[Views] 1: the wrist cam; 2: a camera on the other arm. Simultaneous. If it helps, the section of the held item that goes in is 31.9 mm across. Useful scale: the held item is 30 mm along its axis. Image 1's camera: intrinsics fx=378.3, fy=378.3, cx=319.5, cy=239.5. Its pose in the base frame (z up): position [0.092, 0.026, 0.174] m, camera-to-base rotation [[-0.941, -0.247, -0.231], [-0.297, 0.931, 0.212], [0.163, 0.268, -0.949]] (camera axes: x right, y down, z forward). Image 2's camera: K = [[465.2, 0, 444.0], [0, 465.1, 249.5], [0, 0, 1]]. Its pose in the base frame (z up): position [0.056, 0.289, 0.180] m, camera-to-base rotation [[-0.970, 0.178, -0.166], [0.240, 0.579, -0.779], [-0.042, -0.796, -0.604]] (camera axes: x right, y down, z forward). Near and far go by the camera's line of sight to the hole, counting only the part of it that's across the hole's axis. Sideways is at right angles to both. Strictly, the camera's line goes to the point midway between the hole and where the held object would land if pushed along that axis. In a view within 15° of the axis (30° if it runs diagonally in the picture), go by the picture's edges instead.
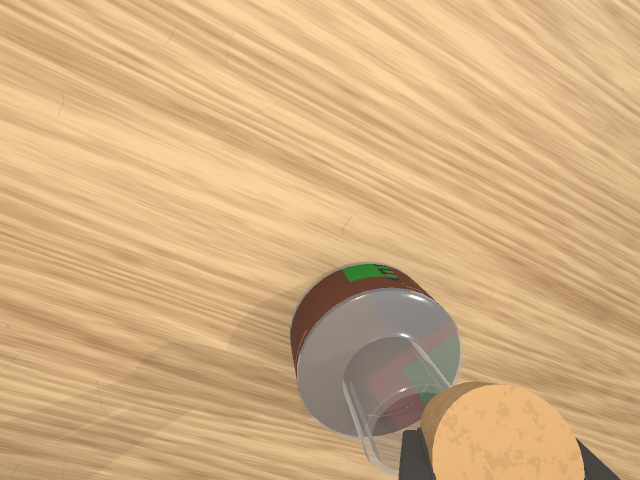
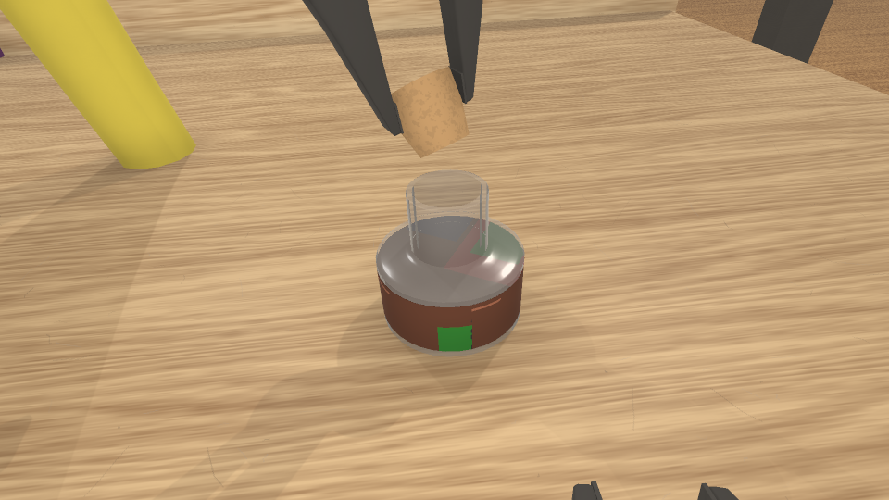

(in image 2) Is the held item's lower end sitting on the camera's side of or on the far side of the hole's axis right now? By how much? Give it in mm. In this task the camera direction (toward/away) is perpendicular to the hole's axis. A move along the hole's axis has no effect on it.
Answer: 14.5 mm to the far side
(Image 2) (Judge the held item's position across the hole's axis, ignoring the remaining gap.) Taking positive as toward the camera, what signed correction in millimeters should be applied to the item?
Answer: +14.5 mm
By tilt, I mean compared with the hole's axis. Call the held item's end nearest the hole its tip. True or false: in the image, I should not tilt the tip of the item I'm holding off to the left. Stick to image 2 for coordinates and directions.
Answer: False
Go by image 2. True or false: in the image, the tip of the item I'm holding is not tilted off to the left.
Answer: True
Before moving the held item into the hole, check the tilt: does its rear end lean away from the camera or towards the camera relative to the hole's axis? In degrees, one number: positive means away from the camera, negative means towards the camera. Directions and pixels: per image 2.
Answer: 22.7
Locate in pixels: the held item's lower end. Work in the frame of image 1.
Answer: [461, 432]
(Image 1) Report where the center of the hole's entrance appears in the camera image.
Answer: [416, 432]
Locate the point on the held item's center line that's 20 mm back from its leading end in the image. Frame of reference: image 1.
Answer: [489, 451]
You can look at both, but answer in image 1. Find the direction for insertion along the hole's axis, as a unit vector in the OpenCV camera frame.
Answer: [-0.16, -0.27, 0.95]
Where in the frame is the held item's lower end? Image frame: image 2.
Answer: [444, 146]
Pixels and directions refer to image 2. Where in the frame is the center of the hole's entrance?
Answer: [447, 188]
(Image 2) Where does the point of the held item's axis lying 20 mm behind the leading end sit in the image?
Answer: [425, 105]
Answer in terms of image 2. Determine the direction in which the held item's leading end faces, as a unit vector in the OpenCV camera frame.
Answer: [0.43, 0.87, 0.23]
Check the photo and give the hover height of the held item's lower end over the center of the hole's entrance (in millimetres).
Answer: 14.5
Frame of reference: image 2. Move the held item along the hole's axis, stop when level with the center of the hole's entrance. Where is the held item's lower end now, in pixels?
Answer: [446, 173]
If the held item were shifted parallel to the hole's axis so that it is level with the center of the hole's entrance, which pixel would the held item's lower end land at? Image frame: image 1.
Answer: [439, 399]
